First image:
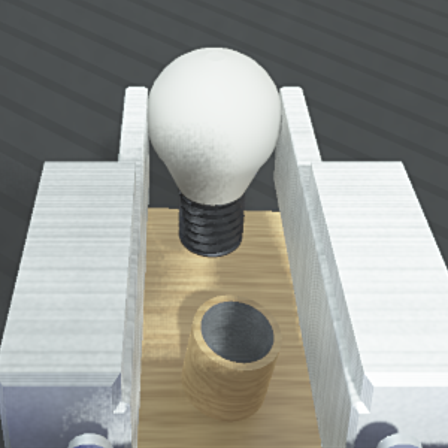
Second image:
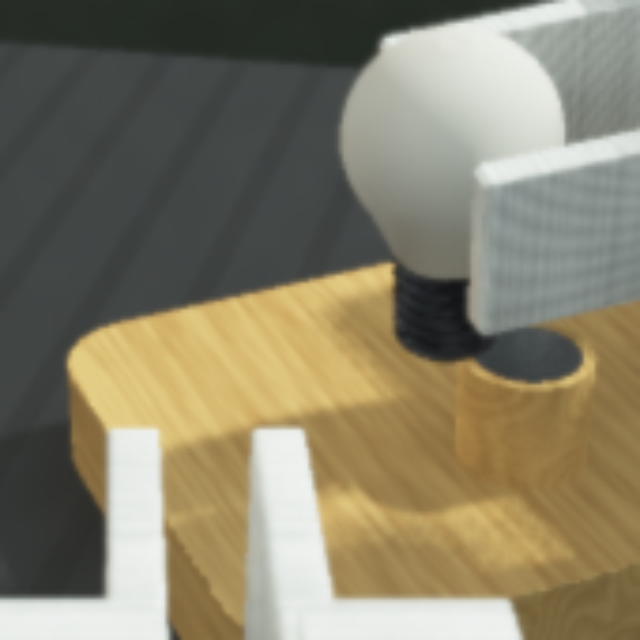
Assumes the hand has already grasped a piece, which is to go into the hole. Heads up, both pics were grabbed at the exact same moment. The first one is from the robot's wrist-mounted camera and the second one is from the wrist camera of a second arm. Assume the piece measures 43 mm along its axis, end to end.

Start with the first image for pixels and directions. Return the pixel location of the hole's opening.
[237, 331]
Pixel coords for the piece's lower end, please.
[210, 236]
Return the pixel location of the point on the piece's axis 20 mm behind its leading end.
[212, 158]
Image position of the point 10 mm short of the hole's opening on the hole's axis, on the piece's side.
[246, 297]
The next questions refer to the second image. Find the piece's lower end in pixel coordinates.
[445, 331]
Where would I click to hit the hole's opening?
[527, 354]
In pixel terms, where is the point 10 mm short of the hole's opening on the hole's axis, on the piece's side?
[532, 290]
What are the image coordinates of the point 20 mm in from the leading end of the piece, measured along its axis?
[449, 206]
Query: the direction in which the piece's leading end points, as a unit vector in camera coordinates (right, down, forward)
[0.08, 0.78, 0.62]
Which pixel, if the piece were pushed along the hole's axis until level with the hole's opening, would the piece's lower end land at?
[441, 396]
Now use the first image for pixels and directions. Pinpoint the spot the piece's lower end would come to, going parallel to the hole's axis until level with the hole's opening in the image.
[203, 270]
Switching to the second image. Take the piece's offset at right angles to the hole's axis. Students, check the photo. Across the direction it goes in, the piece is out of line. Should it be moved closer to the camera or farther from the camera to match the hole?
Farther
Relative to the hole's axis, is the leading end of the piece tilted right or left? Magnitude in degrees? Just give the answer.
0.6° right
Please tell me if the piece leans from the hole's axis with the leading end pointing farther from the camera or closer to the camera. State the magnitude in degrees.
9.0° farther
